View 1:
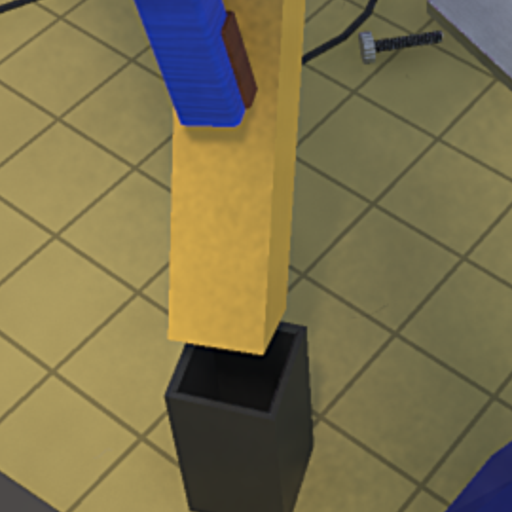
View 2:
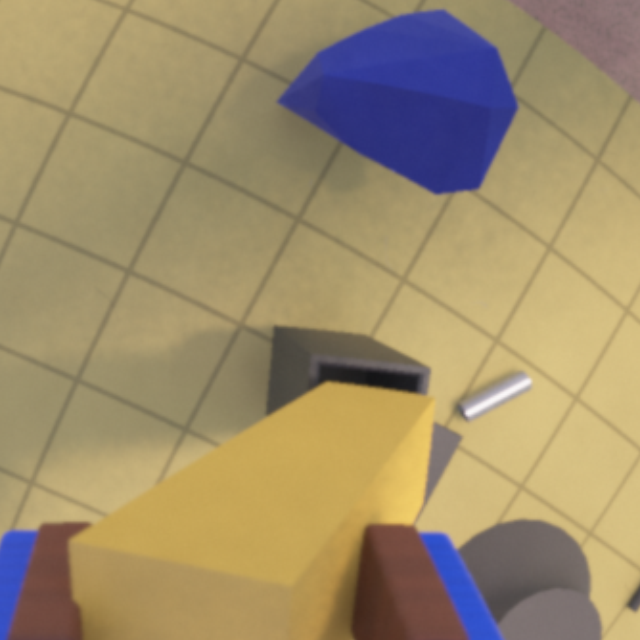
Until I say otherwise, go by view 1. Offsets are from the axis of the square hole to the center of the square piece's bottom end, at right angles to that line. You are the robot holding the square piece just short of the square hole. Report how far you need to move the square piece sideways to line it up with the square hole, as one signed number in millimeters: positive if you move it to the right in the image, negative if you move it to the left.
+0.9 mm
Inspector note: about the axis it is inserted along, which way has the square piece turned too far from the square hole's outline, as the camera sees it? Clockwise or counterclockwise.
counterclockwise
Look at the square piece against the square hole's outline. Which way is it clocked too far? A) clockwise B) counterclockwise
B
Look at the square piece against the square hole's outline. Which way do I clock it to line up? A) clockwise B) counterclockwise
A
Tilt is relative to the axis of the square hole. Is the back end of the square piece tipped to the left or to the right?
right
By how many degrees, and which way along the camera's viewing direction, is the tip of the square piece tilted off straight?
25° toward the camera
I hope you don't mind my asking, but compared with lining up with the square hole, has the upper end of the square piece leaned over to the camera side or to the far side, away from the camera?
Far side
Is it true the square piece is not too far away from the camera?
No
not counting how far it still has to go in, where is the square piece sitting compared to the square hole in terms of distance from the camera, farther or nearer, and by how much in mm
farther, 1.8 mm
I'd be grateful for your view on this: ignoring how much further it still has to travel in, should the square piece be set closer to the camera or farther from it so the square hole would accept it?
closer
